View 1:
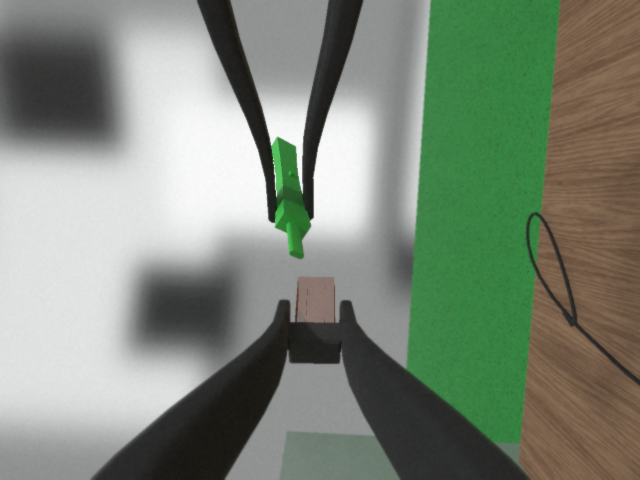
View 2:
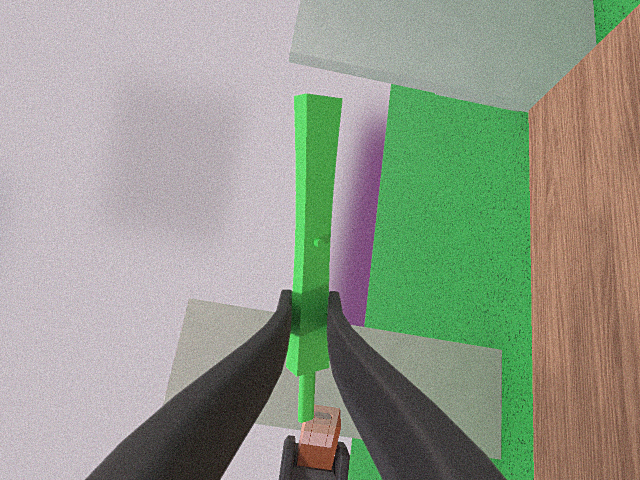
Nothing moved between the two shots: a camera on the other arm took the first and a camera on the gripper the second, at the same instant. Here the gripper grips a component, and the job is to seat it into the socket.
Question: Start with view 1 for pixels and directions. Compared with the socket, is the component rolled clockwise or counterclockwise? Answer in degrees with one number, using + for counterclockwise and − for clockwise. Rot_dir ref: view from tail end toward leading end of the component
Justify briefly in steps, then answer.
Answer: Across its leading end, its midline runs from x=289, y=251 to x=303, y=257
Matched to the socket, that would run from x=288, y=255 to x=304, y=254
So it's rolled about 32° counterclockwise
So: +32
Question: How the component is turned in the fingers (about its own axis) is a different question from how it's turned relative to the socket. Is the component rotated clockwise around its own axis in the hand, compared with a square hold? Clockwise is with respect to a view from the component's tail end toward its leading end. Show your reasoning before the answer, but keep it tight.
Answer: Across its leading end, its midline runs from x=289, y=251 to x=303, y=257
Square in the fingers, that would run from x=288, y=255 to x=304, y=254
So it's rolled about 32° counterclockwise
So: no
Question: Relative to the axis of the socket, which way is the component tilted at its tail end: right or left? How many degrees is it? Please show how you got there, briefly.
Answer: Leading end at x=296, y=254
50 mm back along its center line: x=288, y=183
If it were straight, that would be at x=303, y=166
The difference has a component of 15.2 px left
At about 2.5 px/mm, that's 15.2 / 2.5 = 6.1 mm
Its tail end leans asin(6.1 / 50) = 7° that way, so its leading end points right
So: 7° left
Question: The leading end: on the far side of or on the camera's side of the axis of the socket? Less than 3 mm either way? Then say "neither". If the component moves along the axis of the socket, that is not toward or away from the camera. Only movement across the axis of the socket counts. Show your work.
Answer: View 1: leading end at x=296, y=254, socket at x=316, y=285
View 2: leading end at x=305, y=419, socket at x=323, y=415
Let g be the gap along the axis, d the offset away from view 1's camera, and s the offset to the right in view 1
s ≈ -6.5 mm
In view 1 it looks 9.2 mm out along the axis: 0.75 g - 0.66 d - 0.02 s = 9.2
In view 2 it looks -2.3 mm out along the axis: 0.75 g + 0.64 d + 0.14 s = -2.3
Solving: g = 5.0 mm, d = -8.0 mm
So: camera's side
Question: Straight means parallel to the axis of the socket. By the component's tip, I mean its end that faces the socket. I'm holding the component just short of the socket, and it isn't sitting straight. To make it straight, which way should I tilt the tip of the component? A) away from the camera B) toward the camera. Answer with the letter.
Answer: A
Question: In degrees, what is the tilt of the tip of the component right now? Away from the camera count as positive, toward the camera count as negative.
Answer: -9°
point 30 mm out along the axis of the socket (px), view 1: x=318, y=223
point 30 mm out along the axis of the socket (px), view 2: x=341, y=333
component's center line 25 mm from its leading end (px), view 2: x=308, y=338
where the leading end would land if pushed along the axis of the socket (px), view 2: x=303, y=432
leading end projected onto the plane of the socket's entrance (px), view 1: x=295, y=266
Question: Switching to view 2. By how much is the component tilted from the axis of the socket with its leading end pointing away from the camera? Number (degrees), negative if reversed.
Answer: -8
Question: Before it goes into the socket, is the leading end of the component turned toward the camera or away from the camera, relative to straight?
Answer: toward
